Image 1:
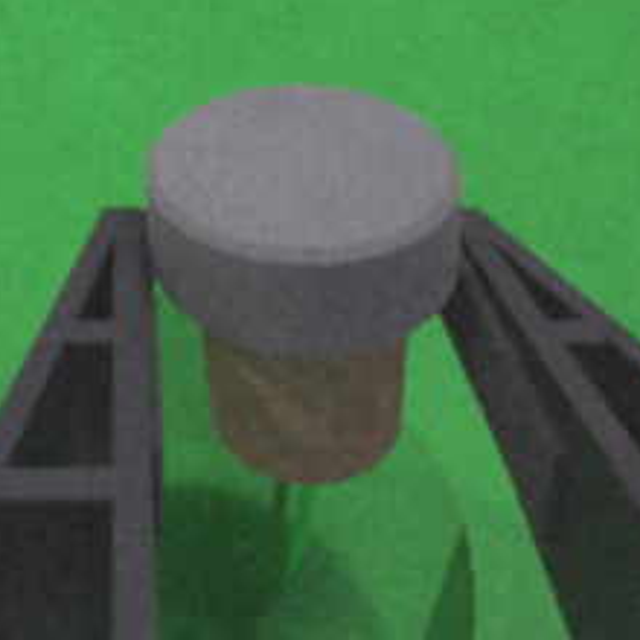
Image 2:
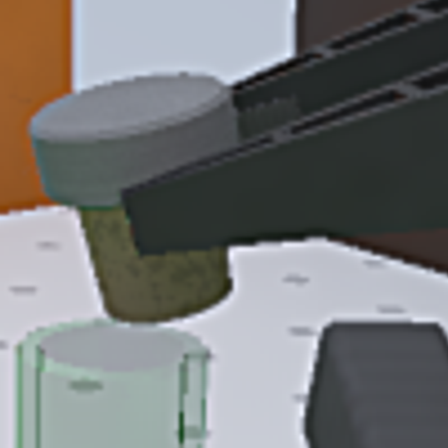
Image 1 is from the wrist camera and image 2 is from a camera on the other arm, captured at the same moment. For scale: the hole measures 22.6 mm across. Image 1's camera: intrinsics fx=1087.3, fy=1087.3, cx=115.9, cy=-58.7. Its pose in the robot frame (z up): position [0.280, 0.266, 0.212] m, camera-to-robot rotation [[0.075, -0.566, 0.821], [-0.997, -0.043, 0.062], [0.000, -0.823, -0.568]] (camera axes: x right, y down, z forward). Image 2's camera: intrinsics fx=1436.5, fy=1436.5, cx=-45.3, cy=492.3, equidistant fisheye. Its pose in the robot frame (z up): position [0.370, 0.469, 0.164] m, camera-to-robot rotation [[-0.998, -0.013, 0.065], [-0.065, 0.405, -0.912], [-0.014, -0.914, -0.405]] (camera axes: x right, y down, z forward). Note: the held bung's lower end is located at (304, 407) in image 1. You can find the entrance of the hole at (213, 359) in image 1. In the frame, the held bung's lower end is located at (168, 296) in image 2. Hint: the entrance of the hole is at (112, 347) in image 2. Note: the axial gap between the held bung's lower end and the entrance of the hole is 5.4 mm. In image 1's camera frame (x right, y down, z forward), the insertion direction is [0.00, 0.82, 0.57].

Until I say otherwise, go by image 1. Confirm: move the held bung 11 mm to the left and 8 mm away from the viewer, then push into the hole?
No. Swing the held bung's top 7° to the right and 12° toward the viewer, pivoting on its bottom. Then make that move, and guide it straight in.
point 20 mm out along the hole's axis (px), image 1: (222, 249)
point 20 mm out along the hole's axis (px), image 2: (115, 219)
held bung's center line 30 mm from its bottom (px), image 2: (130, 115)
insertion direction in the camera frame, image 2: [0.01, 0.91, 0.41]
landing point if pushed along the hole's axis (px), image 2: (166, 328)
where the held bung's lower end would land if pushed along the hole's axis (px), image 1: (299, 435)

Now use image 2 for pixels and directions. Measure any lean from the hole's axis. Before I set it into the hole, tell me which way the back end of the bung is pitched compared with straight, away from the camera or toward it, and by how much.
Toward the camera by 6°

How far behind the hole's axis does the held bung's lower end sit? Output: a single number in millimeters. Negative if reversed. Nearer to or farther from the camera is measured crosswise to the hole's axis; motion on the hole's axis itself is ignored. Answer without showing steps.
+10

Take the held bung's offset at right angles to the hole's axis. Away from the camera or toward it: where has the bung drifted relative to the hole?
Away from it
